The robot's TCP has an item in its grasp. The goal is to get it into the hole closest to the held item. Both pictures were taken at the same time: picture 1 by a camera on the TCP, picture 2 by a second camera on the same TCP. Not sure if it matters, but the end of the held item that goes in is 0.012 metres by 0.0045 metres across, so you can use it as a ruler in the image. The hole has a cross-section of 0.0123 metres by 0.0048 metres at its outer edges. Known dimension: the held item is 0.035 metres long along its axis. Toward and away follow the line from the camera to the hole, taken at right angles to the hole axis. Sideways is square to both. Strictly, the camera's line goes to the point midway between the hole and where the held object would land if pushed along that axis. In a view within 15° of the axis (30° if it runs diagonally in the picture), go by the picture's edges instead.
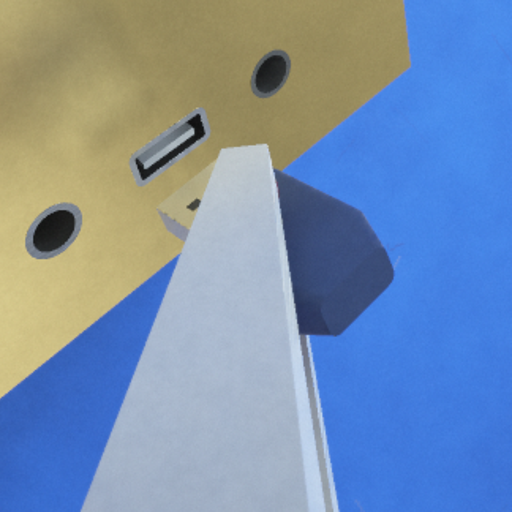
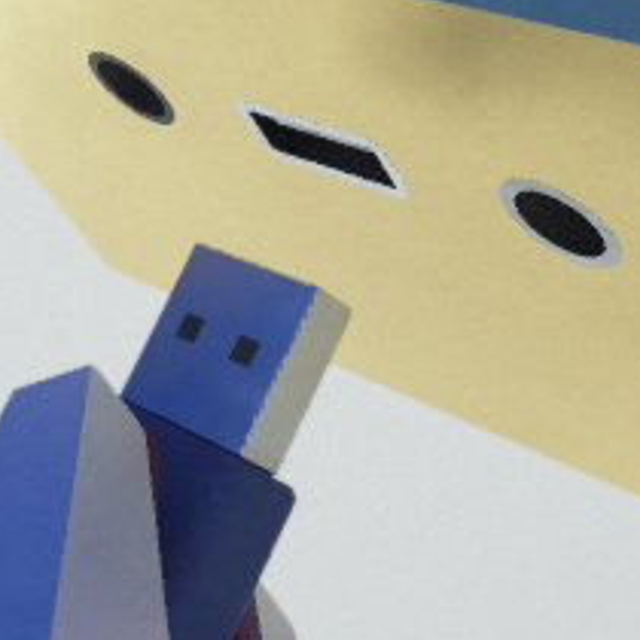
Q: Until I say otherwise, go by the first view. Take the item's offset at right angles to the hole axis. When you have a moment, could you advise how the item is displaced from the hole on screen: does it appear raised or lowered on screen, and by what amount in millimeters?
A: Lowered, 3 mm

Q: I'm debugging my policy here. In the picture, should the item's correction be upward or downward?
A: Upward

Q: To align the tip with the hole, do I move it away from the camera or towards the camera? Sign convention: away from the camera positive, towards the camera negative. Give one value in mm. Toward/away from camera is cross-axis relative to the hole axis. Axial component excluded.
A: 1

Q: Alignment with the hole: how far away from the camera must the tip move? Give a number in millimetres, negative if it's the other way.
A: 1

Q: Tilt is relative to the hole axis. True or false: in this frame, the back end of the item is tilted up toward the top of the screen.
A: True

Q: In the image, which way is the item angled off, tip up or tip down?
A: Tip down

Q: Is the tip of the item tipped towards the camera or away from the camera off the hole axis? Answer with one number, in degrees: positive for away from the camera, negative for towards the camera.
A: 13

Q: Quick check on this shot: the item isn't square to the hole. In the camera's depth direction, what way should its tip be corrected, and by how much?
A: Toward the camera, 13°

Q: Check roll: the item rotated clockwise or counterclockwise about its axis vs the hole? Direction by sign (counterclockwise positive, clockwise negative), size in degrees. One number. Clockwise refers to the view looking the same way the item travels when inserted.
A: 2

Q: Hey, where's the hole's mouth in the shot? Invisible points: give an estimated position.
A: (171, 146)

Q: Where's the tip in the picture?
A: (194, 192)

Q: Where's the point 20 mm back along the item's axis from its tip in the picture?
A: (277, 242)

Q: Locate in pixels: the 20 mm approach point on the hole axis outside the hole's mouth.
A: (255, 212)

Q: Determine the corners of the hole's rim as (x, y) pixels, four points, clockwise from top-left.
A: (134, 158), (199, 112), (205, 134), (142, 181)

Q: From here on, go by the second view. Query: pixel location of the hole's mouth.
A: (320, 148)

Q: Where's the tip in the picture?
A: (273, 274)

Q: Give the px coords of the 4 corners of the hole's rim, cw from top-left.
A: (246, 108), (372, 147), (399, 190), (273, 149)

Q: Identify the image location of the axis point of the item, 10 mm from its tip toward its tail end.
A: (207, 409)

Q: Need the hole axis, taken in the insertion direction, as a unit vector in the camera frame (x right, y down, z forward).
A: [0.57, -0.72, 0.40]

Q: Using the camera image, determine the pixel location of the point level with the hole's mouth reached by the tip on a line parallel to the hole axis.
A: (356, 159)

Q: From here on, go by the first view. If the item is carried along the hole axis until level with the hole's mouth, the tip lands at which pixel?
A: (153, 158)

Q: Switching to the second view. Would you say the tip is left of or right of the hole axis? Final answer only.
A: right

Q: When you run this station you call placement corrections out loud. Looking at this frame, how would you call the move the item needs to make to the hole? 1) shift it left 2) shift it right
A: 1
